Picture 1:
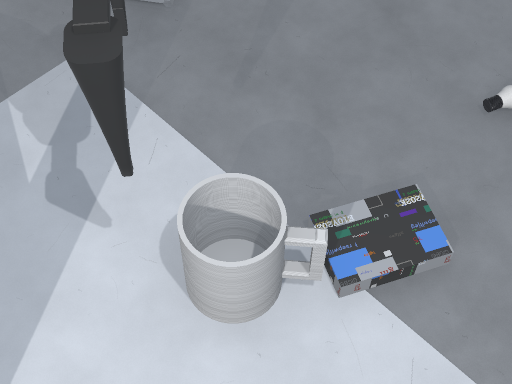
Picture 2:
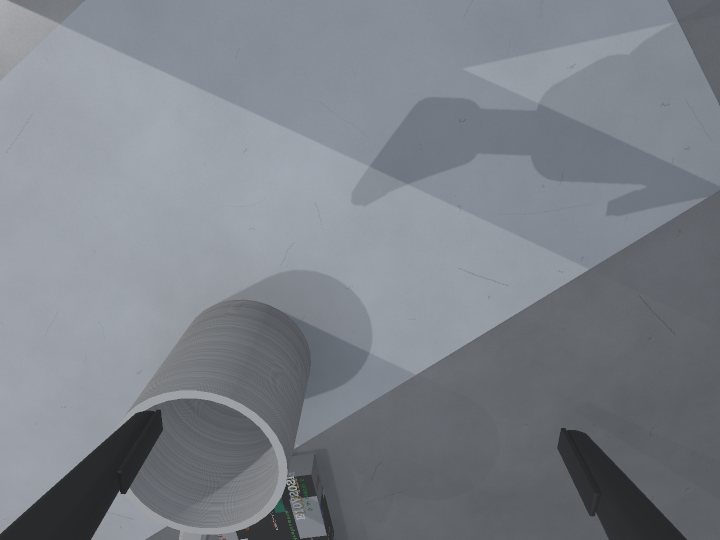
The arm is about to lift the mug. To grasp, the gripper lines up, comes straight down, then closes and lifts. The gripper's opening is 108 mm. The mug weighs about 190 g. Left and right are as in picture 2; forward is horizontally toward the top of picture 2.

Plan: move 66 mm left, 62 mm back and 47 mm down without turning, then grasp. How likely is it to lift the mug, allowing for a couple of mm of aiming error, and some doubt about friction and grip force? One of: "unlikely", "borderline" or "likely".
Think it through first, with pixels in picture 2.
Open fingertips: [59, 477] and [331, 490]
Their height above the table: 91 mm
Way in: clear.
Between the pads: nothing. They close 5 mm short of it.
Answer: unlikely
